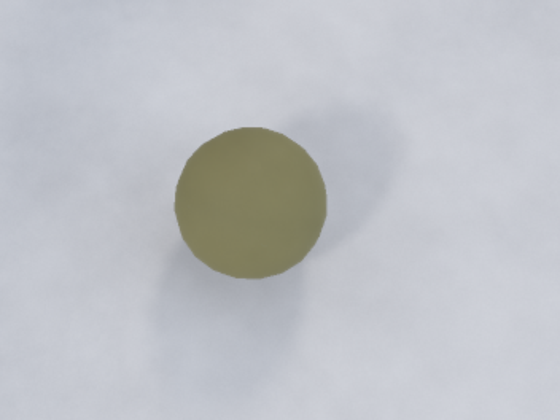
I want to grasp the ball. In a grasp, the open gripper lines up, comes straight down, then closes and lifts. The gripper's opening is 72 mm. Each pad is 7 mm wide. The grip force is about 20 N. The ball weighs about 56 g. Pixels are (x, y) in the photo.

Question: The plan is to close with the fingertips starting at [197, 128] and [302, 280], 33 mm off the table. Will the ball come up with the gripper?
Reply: Yes
